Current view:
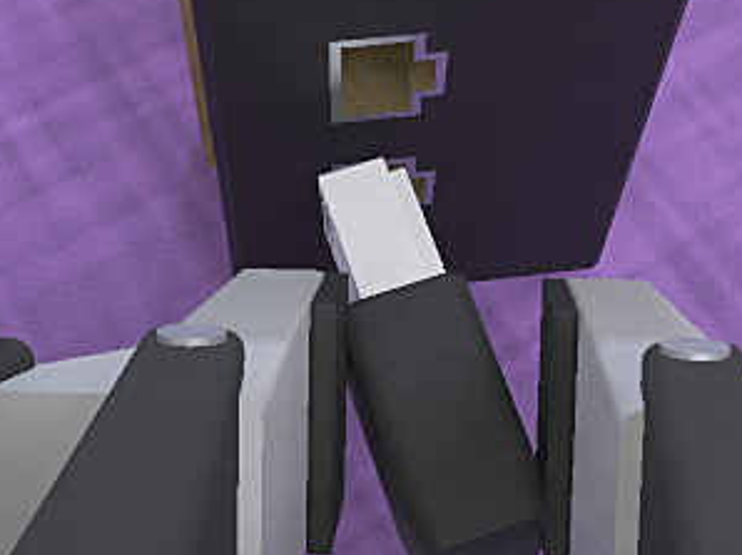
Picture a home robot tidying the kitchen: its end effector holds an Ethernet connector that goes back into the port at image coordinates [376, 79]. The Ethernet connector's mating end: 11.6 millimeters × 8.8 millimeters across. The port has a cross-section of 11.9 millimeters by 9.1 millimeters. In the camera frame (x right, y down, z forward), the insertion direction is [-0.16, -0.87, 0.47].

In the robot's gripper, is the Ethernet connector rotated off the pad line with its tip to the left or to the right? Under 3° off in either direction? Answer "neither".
left

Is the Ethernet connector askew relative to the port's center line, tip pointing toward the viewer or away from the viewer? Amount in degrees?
toward, 1°

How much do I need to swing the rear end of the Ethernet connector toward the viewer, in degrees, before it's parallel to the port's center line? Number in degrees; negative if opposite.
1

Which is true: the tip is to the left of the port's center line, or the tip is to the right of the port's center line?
left

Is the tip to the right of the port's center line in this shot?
no

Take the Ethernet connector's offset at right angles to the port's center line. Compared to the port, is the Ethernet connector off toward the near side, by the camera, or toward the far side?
Toward the far side, 11.7 mm.

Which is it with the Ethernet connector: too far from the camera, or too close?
Too far from the camera, 11.7 mm.

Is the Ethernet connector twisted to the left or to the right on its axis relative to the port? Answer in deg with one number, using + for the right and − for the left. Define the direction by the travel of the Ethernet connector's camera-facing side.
-3

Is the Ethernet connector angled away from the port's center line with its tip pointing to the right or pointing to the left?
left

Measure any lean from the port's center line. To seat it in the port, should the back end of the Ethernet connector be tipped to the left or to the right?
left

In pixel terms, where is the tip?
[352, 193]

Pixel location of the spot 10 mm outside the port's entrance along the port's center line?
[391, 169]

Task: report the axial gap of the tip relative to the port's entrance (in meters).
0.0054 m

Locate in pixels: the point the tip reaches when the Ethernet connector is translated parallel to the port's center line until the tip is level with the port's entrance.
[345, 148]
